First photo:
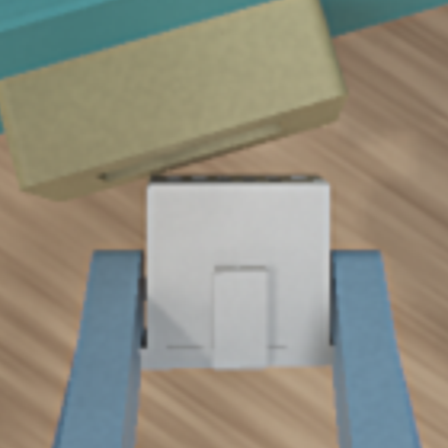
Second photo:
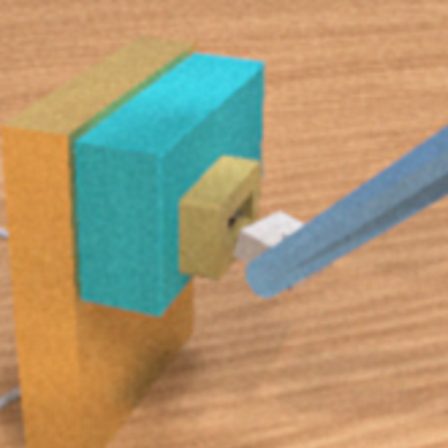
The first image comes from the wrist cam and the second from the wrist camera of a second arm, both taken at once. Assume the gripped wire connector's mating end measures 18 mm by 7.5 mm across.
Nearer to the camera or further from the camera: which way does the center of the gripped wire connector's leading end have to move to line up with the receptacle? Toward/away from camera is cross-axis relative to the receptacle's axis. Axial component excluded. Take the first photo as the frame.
nearer

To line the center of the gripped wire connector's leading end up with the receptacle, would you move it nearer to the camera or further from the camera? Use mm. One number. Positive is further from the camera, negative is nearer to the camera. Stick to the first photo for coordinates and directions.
-4.6

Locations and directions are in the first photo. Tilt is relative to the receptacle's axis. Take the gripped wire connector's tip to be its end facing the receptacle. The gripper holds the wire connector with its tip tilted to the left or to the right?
The tip is tilted to the right.

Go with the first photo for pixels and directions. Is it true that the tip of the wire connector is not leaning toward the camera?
No

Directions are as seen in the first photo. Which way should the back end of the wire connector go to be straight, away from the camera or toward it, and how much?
Toward the camera, 12 degrees.

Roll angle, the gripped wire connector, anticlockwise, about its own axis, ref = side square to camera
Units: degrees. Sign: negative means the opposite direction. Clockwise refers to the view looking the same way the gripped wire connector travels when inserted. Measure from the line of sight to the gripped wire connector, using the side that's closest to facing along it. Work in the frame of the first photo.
-4

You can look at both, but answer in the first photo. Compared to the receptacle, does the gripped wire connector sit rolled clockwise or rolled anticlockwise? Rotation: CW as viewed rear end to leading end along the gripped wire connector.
clockwise

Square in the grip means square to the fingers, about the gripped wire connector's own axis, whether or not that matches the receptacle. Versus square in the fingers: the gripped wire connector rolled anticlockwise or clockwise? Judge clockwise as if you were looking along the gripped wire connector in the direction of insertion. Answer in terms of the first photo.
clockwise
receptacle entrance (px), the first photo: [191, 152]
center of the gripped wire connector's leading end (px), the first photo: [236, 178]
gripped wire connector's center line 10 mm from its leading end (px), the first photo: [236, 275]
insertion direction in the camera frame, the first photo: [-0.28, -0.95, 0.16]
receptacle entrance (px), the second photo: [240, 219]
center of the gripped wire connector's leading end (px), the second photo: [256, 232]
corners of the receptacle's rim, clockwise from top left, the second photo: [252, 190], [251, 218], [227, 249], [228, 219]
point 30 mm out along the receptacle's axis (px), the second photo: [358, 240]
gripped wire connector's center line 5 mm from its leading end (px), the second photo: [272, 241]
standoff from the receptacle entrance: 3.2 mm
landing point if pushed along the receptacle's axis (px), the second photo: [244, 230]
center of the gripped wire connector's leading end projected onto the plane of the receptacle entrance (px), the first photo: [227, 148]

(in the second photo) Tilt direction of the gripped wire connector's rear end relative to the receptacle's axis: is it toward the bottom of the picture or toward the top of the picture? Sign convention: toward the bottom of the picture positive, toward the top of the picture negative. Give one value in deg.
18

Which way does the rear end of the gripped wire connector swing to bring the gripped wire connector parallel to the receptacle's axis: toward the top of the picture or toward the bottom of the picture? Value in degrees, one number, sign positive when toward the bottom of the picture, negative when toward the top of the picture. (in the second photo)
-18
